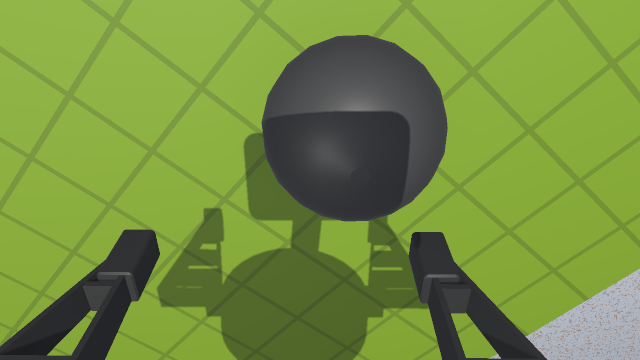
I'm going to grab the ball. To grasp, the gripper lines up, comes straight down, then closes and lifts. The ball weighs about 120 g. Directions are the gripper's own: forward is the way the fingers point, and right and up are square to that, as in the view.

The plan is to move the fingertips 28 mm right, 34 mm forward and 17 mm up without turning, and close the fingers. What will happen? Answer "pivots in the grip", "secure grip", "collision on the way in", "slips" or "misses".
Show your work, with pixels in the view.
Open fingertips: [258, 143] and [476, 145]
Their height above the table: 61 mm
Way in: clear.
The fingers overlap it by 13 mm from their tips.
They meet a corner or a slope.
That's too steep for friction to hold.
Answer: slips

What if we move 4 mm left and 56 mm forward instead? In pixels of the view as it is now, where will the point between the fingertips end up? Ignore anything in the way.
[284, 157]

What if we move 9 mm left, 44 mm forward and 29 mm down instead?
[273, 229]

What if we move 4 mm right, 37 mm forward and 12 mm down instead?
[302, 208]

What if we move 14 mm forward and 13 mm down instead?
[288, 247]

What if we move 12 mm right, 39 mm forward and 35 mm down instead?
[320, 250]
